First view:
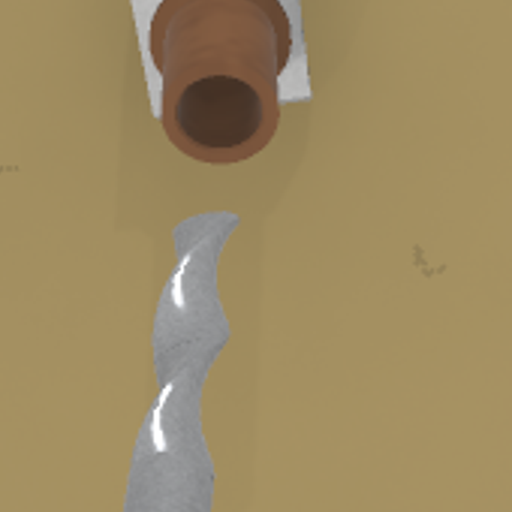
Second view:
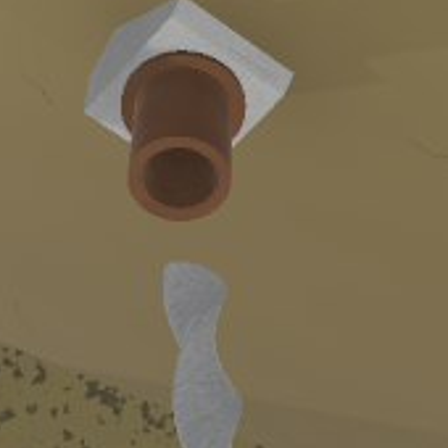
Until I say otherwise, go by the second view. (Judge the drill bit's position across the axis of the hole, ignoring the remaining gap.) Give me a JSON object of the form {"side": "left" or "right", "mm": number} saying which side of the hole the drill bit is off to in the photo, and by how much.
{"side": "right", "mm": 2.3}
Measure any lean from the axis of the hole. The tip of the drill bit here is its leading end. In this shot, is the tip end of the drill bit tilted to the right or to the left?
It's tilted to the left.
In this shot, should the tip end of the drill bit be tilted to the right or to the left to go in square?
It should be tilted to the right.
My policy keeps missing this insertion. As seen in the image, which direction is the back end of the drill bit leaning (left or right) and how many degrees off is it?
Right, 6 degrees
